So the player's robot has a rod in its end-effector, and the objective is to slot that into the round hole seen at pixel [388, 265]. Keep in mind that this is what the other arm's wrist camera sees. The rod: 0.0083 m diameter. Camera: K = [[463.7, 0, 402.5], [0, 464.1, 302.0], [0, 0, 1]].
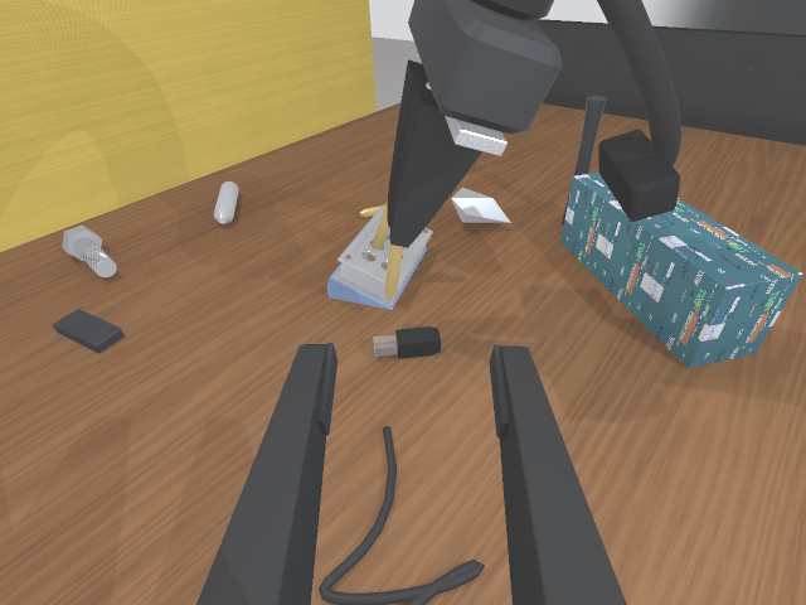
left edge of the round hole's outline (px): x=381, y=263
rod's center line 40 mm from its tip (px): x=395, y=251
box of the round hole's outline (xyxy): [381, 260, 395, 271]
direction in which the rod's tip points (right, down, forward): [-0.10, 0.68, 0.73]
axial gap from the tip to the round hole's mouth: 7.9 mm
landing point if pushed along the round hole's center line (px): x=386, y=305
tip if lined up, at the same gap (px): x=391, y=258
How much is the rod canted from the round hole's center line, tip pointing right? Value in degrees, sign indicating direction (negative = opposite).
+12
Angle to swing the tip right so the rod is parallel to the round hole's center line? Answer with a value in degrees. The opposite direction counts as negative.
-12
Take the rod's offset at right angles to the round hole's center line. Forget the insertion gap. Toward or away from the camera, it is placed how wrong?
Too much toward the camera
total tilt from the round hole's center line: 13°
